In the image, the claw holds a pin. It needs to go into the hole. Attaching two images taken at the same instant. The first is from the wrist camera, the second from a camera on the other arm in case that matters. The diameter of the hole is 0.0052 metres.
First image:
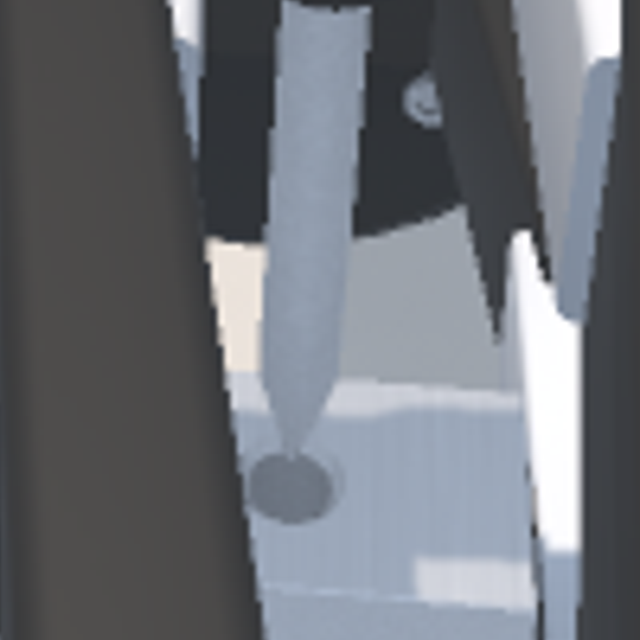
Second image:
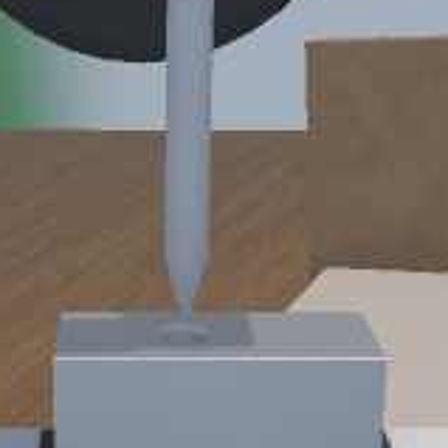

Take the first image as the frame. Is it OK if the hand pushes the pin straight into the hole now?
Yes. It's lined up and straight, so push it straight in.
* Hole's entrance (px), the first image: (290,477)
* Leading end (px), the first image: (291,455)
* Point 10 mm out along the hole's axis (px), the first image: (299,359)
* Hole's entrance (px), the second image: (185,333)
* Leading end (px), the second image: (185,317)
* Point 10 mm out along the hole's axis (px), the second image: (186,248)
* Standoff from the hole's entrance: 1.9 mm
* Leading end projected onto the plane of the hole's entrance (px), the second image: (185,333)
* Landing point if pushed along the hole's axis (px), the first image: (290,477)
